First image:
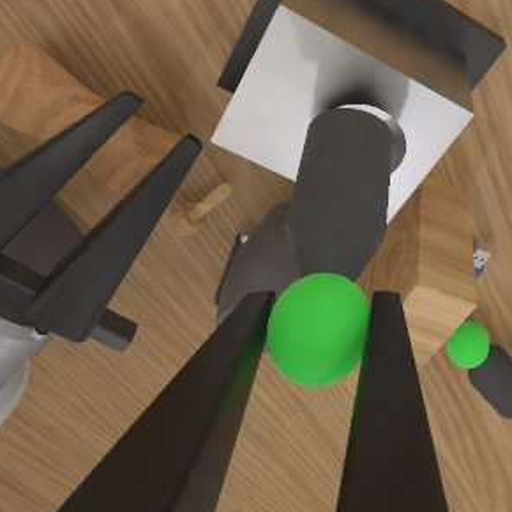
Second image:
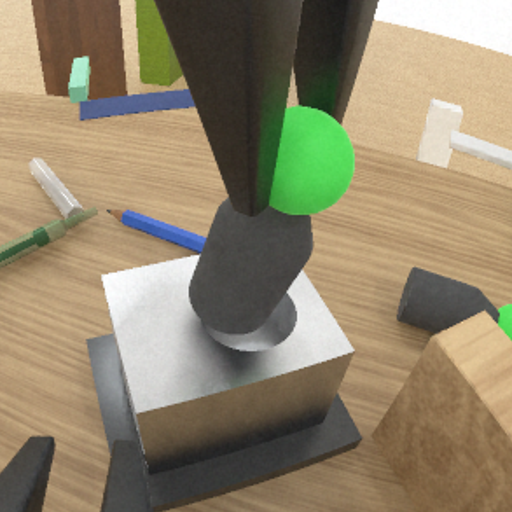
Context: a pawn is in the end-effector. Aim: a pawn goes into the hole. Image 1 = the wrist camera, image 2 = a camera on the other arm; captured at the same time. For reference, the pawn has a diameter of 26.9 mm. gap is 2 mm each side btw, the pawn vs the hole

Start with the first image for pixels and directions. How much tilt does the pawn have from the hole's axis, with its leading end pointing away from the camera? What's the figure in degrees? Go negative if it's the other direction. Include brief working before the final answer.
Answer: If it were straight, the pawn would be seen about 35° from end-on
It's seen about 51° from end-on
Its tail end leans 51 - 35 = 16° away from the camera, so its leading end points toward the camera
Answer: -16
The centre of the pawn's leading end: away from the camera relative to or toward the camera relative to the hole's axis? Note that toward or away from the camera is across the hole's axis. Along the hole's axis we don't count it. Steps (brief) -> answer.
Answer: The first image: leading end at [350, 135], hole at [359, 145]
The second image: leading end at [230, 297], hole at [248, 311]
Let g be the gap along the axis, d the offset away from the first image's camera, and s the offset to the right in the first image
s ≈ -3.3 mm
In the first image it looks -2.3 mm out along the axis: 0.58 g + 0.81 d + 0.01 s = -2.3
In the second image it looks 3.7 mm out along the axis: 0.66 g - 0.54 d + 0.53 s = 3.7
Solving: g = 3.8 mm, d = -5.5 mm
Answer: Toward
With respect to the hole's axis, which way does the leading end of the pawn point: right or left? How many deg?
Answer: Left, 4°
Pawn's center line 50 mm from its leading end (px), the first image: [326, 292]
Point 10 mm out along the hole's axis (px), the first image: [355, 163]
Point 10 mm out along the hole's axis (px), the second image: [251, 289]
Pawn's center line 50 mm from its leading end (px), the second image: [287, 185]
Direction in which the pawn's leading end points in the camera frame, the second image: [-0.18, 0.56, 0.81]
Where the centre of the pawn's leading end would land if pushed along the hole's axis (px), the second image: [229, 305]
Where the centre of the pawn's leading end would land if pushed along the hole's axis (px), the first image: [352, 129]
